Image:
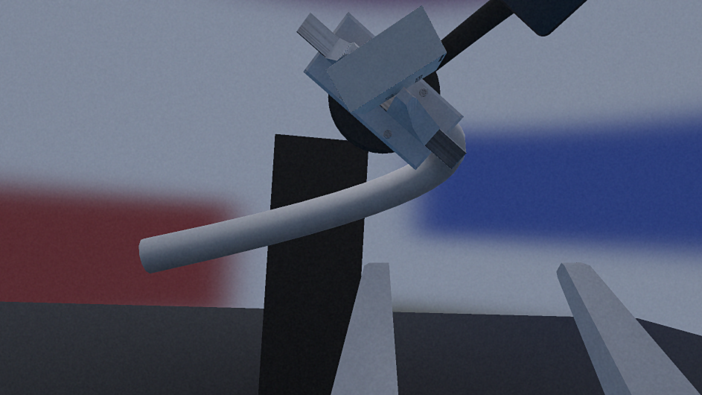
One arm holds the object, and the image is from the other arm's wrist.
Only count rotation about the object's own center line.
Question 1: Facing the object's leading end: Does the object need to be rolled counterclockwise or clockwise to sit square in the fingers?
Counterclockwise
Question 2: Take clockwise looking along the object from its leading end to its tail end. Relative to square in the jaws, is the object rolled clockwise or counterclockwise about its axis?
Clockwise
